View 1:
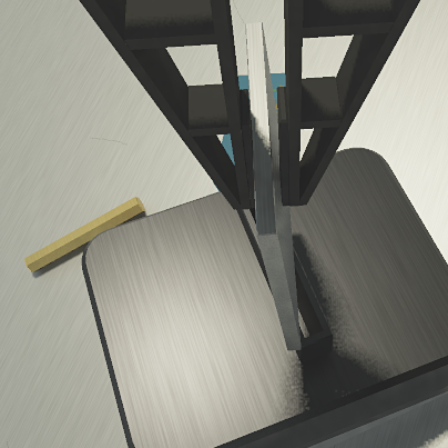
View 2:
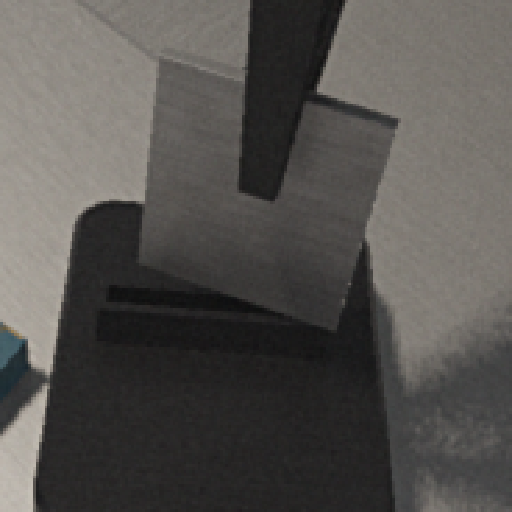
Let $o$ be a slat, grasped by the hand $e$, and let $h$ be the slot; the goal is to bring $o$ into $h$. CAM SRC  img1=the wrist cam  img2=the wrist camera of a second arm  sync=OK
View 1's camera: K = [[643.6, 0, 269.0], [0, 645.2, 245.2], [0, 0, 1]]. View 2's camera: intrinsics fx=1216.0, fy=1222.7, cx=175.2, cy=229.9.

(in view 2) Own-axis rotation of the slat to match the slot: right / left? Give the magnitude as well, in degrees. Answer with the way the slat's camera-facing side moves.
Right, 17.6°

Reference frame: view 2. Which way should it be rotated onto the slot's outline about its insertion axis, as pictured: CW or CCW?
CCW

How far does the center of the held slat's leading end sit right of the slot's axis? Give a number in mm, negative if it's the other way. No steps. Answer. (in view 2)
5.2

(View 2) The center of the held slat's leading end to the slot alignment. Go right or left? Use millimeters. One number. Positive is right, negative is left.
-5.2

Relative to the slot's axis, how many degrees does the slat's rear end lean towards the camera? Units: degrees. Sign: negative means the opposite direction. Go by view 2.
3.8

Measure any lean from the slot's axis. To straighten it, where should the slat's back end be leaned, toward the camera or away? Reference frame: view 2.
It should be leaned away from the camera.

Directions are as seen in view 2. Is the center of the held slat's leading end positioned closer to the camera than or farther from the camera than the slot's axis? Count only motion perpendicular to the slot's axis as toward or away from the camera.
Farther

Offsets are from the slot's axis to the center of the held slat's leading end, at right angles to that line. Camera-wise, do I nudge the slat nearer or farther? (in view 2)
nearer

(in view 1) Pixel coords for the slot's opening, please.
(279, 255)

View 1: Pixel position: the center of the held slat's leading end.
(287, 264)

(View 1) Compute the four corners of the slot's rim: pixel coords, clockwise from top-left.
(240, 189), (257, 184), (323, 330), (304, 337)

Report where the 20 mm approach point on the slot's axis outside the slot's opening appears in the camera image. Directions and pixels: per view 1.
(276, 219)

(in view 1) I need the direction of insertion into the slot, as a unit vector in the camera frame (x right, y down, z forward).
[0.05, 0.49, 0.87]

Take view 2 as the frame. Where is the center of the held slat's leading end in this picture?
(237, 292)

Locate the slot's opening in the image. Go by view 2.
(214, 302)

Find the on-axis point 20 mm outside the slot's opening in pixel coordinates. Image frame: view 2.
(221, 243)

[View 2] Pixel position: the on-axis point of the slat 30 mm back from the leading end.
(254, 207)

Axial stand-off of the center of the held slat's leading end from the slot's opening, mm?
3.6 mm

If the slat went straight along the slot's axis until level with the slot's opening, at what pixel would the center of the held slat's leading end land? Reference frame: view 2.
(235, 302)

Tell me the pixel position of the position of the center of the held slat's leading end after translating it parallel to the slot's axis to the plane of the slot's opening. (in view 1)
(288, 270)

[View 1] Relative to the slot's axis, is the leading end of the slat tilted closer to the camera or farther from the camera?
Farther

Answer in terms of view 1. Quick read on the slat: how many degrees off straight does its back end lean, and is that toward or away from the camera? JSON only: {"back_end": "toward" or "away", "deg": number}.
{"back_end": "toward", "deg": 2.6}

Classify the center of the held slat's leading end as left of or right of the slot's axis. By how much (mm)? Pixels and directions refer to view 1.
Right, 2.2 mm

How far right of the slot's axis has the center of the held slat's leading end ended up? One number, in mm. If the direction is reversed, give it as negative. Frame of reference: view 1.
2.2
